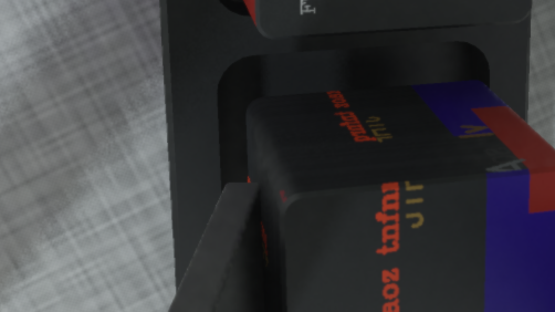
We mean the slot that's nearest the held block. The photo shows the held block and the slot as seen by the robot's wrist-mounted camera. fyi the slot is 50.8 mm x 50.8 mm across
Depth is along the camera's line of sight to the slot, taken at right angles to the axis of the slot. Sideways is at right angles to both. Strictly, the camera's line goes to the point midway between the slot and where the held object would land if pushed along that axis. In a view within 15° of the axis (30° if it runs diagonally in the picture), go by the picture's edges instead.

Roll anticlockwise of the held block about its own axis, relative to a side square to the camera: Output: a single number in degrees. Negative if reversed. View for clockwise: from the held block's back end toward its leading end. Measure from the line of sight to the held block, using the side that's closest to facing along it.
-26
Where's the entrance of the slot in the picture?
(358, 178)
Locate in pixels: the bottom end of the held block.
(371, 202)
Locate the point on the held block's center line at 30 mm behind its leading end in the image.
(415, 283)
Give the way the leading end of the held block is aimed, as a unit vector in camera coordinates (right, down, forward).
[-0.26, -0.23, 0.94]
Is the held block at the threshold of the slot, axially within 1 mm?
no
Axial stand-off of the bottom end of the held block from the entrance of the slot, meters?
0.0106 m
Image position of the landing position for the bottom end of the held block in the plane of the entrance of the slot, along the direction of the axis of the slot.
(358, 179)
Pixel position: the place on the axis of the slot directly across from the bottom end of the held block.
(371, 201)
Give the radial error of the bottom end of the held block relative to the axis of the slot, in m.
0.0002 m
